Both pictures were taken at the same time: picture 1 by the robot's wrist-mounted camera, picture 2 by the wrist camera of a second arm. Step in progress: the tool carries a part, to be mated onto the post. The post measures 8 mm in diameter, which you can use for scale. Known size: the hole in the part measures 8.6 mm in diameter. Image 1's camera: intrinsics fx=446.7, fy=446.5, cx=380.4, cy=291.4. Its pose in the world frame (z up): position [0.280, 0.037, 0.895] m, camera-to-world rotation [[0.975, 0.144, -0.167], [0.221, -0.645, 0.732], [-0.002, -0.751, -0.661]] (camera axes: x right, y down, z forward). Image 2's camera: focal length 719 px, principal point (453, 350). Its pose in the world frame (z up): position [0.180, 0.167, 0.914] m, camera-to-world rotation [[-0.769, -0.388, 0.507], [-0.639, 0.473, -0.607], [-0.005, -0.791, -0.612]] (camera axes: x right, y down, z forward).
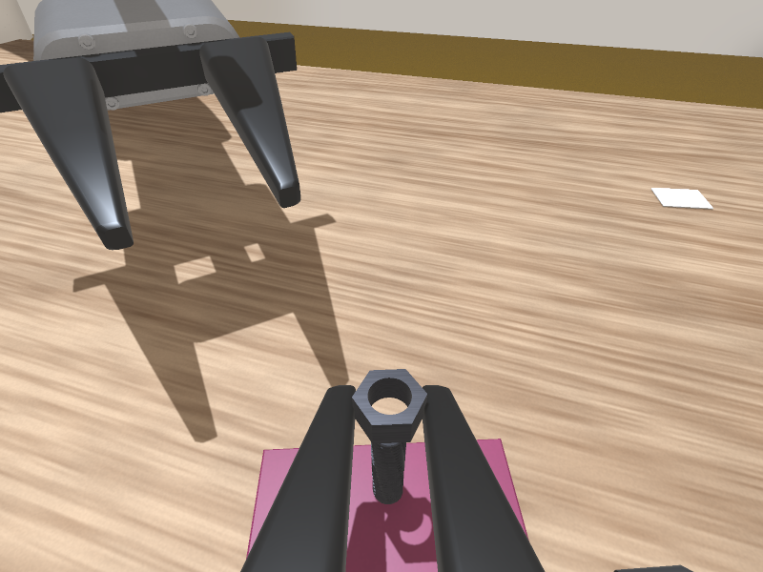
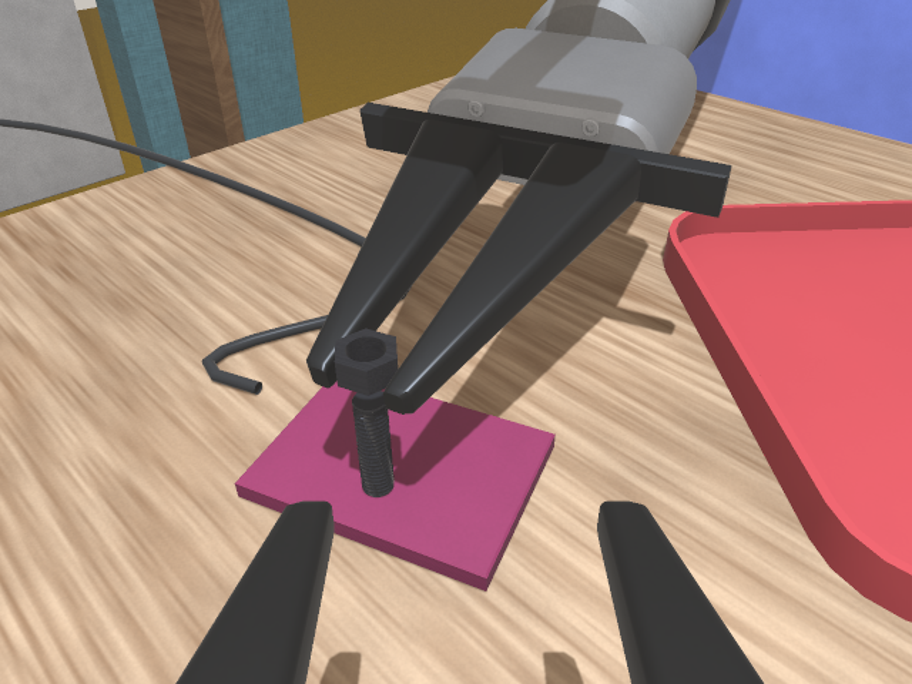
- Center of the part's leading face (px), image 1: (389, 415)
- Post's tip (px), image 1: (388, 430)
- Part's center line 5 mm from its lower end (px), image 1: (389, 400)
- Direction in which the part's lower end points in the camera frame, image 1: [0.00, 0.75, 0.66]
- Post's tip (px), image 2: (369, 399)
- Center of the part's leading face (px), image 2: (368, 374)
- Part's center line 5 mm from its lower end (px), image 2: (366, 355)
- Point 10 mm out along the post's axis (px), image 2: (365, 363)
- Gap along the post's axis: 6.6 mm
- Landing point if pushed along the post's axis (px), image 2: (370, 397)
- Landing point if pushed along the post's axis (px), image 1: (389, 432)
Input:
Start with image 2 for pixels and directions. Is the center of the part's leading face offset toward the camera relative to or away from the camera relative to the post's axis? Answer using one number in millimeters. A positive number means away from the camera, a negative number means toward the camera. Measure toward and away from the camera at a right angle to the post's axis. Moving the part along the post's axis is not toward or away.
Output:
0.5
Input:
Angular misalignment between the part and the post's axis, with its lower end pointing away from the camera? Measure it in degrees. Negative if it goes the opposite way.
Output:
0.0
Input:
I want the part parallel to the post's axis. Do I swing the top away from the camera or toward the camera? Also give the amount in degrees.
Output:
0.0 degrees
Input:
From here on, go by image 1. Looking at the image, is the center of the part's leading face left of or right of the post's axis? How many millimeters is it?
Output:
Right, 0.1 mm
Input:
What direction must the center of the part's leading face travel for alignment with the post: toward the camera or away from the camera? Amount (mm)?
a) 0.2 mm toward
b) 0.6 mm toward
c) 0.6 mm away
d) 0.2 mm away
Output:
c
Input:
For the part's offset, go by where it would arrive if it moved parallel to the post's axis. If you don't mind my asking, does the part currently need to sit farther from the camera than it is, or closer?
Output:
farther
